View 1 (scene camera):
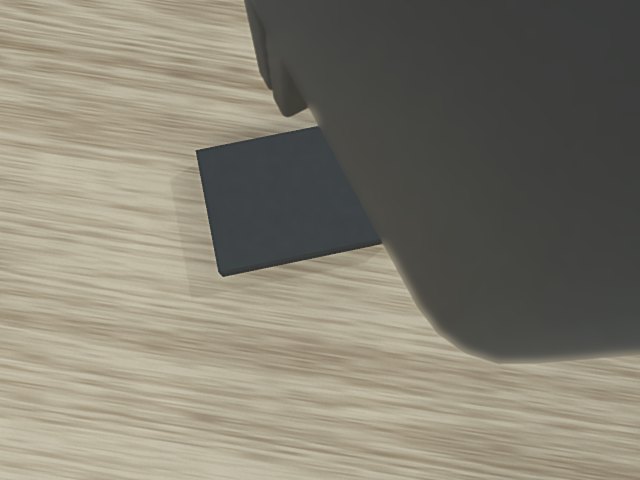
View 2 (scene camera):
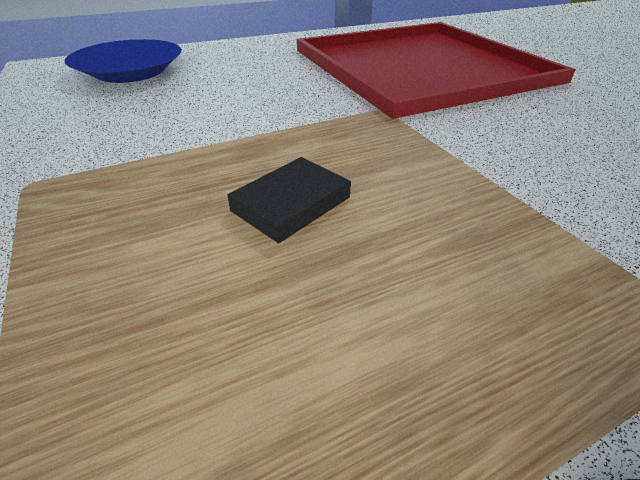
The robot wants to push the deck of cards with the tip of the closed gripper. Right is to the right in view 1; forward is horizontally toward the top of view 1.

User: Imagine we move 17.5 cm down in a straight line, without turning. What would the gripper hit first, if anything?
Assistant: Nothing
